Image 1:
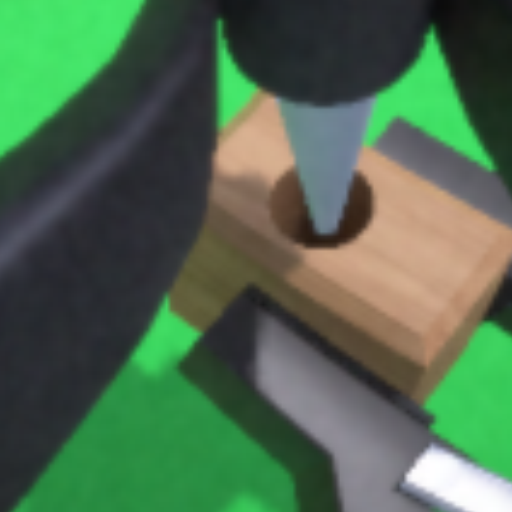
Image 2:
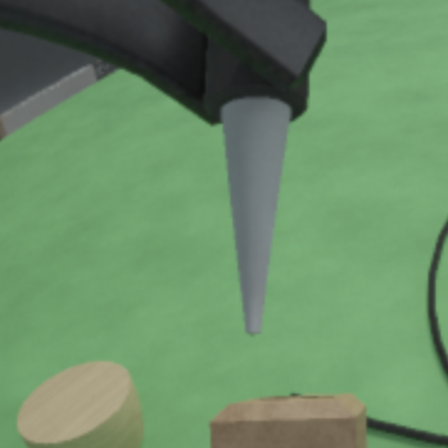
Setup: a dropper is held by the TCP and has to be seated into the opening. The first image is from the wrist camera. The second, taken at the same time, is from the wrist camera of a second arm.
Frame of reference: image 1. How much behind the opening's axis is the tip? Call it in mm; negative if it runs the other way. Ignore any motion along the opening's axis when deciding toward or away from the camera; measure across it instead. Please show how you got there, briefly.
Image 1: tip at (326, 225), opening at (322, 203)
Image 2: tip at (253, 333), opening at (296, 397)
Let g be the gap along the axis, d the offset away from image 1's camera, and s the offset to the right in image 1
s ≈ 0.8 mm
In image 1 it looks -2.3 mm out along the axis: 0.42 g + 0.91 d - 0.01 s = -2.3
In image 2 it looks 10.3 mm out along the axis: 1.0 g + 0.01 d - 0.03 s = 10.3
Solving: g = 10.4 mm, d = -7.3 mm
So: -7.3
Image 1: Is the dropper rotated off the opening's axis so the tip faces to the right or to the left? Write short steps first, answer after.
Tip at (326, 225)
30 mm back along its center line: (326, 76)
If it were straight, that would be at (347, 91)
The difference has a component of 23.7 px to the left
At about 11.41 px/mm, that's 23.7 / 11.41 = 2.1 mm
Its tail end leans asin(2.1 / 30) = 4° that way, so its tip points to the right
So: Right
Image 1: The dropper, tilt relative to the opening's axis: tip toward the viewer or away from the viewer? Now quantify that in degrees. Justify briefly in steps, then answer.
If it were straight, the dropper would be seen about 24° from end-on
It's seen about 27° from end-on
Its tail end leans 27 - 24 = 3° away from the viewer, so its tip points toward the viewer
So: 3° toward
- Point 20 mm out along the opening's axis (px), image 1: (334, 125)
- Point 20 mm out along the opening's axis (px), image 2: (293, 274)
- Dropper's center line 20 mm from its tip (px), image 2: (253, 211)
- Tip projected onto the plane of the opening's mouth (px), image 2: (255, 399)
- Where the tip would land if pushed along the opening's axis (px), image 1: (320, 260)
